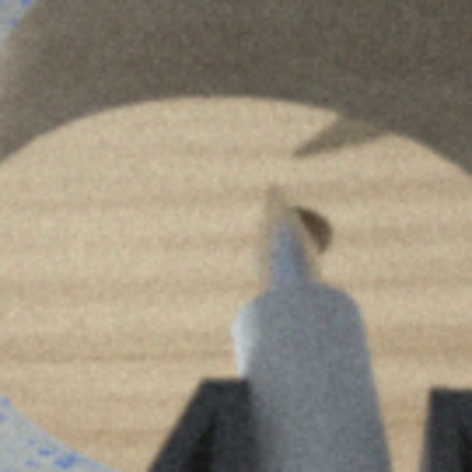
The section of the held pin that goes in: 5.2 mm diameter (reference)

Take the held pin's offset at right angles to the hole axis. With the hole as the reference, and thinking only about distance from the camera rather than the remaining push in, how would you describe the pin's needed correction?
Further from the camera

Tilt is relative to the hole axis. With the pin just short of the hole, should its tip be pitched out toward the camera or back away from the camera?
Out toward the camera

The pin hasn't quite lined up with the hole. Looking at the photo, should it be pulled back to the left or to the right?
It should be pulled back to the right.

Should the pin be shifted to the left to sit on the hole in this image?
No

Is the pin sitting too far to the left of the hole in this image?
Yes

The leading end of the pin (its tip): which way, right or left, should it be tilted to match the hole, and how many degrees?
Right, 12°

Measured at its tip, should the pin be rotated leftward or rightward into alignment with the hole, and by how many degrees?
Rightward, 12°
